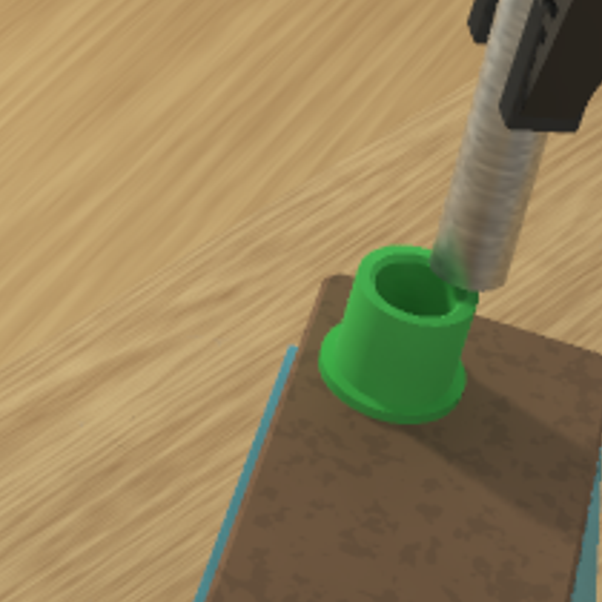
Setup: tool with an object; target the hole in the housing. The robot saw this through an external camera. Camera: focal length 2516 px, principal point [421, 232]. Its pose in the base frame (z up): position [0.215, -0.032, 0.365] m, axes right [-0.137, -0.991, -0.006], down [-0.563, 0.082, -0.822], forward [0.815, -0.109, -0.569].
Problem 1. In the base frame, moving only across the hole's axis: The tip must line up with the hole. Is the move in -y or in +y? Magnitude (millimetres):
7.8 mm +y

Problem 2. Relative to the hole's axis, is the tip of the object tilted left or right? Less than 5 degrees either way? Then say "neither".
neither

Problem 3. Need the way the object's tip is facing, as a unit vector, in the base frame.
[-0.03, 0.23, -0.97]

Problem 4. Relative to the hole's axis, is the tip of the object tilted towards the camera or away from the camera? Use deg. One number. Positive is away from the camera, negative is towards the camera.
-6

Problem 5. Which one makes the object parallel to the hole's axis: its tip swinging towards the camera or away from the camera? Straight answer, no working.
Away

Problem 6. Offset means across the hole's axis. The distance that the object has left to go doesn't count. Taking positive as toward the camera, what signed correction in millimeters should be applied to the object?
+6.3 mm

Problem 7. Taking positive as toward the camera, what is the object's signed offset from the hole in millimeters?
-6.3 mm

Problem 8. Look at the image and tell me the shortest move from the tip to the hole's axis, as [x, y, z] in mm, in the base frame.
[-4.1, 7.8, 1.6]

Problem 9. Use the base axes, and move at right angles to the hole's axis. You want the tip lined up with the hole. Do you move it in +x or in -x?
-x

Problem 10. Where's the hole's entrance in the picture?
[418, 284]

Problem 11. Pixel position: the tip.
[468, 268]

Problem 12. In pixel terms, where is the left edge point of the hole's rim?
[377, 271]

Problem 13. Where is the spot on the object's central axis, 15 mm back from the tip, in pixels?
[491, 183]

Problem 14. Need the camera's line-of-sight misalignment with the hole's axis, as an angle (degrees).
53

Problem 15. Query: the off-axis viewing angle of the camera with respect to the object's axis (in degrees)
59

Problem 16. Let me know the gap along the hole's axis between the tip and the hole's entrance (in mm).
0.8

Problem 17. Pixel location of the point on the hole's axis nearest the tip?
[419, 280]

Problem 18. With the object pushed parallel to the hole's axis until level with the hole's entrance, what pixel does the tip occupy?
[466, 273]
